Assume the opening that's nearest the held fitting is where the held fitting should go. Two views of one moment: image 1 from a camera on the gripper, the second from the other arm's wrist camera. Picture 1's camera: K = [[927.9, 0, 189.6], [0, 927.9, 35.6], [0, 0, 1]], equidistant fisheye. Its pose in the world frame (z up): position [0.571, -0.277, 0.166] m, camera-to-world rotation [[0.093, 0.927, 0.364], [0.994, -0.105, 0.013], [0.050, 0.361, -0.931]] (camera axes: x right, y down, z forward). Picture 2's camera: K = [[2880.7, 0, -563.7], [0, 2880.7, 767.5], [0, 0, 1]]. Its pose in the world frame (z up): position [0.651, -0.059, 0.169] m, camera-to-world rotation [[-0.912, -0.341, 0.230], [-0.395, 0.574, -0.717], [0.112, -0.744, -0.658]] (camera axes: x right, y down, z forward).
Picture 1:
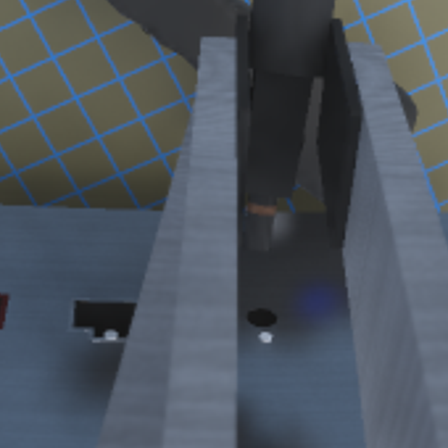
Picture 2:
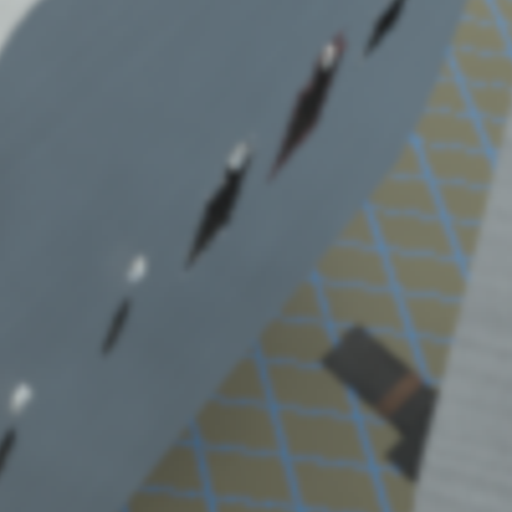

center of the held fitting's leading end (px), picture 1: [254, 248]
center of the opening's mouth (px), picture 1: [261, 317]
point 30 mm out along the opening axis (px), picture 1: [280, 154]
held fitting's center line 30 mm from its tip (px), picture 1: [286, 47]
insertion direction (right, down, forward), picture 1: [-0.06, 0.93, 0.36]
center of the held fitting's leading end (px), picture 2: [338, 342]
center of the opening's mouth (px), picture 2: [117, 326]
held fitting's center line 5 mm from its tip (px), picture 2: [386, 384]
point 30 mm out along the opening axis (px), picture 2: [474, 469]
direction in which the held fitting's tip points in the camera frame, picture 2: [-0.70, -0.69, 0.18]
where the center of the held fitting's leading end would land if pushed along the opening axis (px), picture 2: [144, 266]
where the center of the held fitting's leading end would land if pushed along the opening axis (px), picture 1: [245, 333]
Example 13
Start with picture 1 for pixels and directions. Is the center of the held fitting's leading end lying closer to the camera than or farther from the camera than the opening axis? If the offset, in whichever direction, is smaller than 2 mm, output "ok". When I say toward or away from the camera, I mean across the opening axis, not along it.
closer
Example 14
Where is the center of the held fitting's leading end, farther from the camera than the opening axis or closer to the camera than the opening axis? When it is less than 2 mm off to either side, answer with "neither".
closer
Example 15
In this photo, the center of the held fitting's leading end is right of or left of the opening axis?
left
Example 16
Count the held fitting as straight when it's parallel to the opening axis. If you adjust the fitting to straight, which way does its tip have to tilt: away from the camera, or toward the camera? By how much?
Away from the camera, 19 degrees
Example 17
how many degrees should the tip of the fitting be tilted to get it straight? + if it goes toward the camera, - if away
-19°
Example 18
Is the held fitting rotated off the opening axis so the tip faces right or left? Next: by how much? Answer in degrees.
left, 3°
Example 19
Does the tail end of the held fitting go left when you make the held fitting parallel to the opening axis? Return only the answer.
yes
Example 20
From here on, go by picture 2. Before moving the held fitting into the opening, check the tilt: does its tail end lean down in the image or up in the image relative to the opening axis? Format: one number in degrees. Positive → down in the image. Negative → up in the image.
+19
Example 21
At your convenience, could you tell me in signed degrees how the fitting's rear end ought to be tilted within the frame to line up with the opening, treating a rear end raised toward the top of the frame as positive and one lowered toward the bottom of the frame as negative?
+19°
